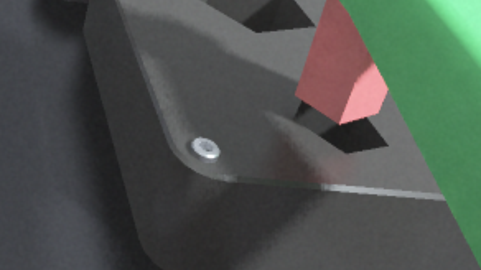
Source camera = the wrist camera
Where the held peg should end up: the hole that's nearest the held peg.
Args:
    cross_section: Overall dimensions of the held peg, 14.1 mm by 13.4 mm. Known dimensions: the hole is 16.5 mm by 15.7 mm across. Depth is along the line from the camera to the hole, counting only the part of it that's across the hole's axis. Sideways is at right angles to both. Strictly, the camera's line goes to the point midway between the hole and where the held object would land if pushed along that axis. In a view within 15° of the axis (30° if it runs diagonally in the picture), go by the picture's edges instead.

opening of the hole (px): [337, 123]
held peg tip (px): [334, 95]
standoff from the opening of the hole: 5 mm
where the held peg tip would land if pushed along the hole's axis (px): [325, 116]
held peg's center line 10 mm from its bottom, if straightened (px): [352, 51]
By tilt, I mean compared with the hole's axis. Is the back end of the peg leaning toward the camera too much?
Yes
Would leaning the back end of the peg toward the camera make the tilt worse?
Yes
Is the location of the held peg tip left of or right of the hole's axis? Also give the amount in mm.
left, 2 mm
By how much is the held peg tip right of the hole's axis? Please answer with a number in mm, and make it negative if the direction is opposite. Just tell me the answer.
-2
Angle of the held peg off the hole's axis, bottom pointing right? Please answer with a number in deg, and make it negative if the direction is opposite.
1.0
